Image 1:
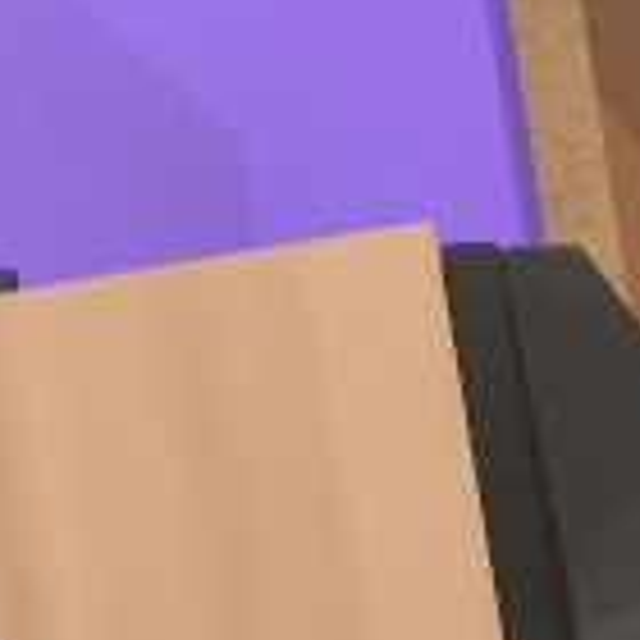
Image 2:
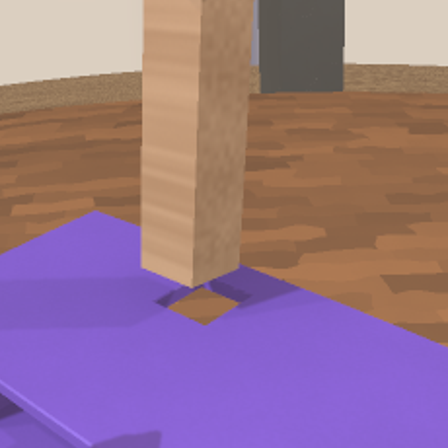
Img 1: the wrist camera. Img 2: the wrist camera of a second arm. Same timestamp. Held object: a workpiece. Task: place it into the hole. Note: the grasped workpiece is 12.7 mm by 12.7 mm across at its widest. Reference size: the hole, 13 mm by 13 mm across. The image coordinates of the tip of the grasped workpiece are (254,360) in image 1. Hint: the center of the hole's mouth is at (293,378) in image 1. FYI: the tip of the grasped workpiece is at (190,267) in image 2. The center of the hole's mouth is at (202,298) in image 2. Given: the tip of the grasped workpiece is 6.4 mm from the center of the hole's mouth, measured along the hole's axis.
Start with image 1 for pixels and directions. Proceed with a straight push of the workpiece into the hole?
No. Tilt the workpiece's back end 7 degrees left, pivoting on its tip. Move the workpiece 1.4 mm right and 1.5 mm down in the image. Then slide it straight in.
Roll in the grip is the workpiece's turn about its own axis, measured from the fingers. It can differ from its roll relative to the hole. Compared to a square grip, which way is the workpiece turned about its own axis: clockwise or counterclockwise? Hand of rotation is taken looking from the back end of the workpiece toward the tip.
Counterclockwise
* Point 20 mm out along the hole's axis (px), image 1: (245,410)
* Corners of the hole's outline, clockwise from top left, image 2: (154,301), (200,274), (251,295), (205,324)
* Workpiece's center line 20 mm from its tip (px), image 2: (193,162)
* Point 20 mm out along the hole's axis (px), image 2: (197,200)
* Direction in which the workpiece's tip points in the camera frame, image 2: [-0.03, 0.86, 0.52]
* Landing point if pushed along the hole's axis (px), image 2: (192,297)
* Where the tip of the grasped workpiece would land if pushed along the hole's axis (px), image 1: (269,352)
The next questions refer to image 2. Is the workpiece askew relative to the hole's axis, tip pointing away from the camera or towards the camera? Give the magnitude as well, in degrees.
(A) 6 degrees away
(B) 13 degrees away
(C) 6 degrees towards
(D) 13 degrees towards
C
